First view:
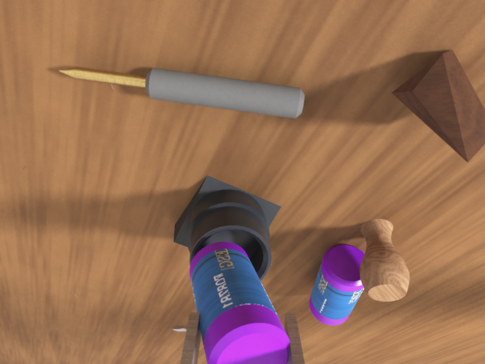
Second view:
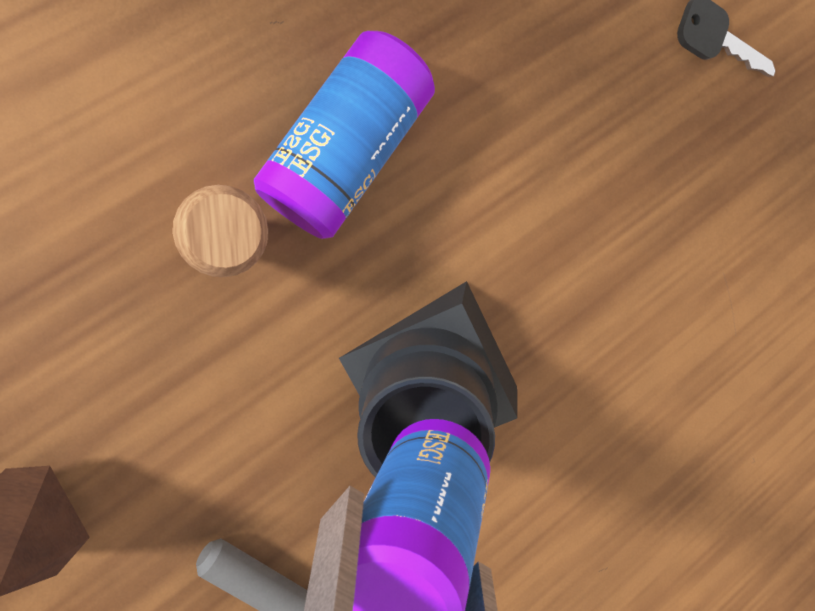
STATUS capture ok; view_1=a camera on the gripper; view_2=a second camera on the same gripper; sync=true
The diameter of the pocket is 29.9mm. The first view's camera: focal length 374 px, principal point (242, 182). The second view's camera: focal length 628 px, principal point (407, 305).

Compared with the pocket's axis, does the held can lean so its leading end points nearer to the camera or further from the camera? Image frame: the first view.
Further

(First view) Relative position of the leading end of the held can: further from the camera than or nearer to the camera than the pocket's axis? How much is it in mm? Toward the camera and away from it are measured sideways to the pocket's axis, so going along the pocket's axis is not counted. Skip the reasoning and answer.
Nearer, 0.9 mm

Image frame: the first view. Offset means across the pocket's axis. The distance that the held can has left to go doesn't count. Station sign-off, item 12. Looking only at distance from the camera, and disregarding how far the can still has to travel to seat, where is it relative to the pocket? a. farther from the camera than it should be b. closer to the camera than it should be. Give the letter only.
b

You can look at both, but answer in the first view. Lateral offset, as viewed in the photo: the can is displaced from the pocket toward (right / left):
Left

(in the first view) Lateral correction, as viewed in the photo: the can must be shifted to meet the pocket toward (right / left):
Right

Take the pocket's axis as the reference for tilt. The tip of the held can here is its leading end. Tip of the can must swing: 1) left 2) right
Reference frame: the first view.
2

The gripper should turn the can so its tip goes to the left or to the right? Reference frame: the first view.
So the tip goes to the right.
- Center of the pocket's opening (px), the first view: (231, 261)
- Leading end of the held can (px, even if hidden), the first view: (219, 266)
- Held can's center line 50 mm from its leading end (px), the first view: (248, 351)
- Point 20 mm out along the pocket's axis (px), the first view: (234, 291)
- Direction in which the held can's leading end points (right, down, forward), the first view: [-0.24, -0.33, 0.91]
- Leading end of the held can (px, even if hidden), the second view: (440, 461)
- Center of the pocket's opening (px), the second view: (425, 440)
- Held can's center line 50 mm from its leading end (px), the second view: (395, 595)
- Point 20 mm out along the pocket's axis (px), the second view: (423, 483)
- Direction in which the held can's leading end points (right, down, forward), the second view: [0.22, -0.27, 0.94]
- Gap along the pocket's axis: 4.1 mm
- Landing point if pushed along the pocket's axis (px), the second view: (440, 453)
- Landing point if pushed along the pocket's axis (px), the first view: (218, 260)
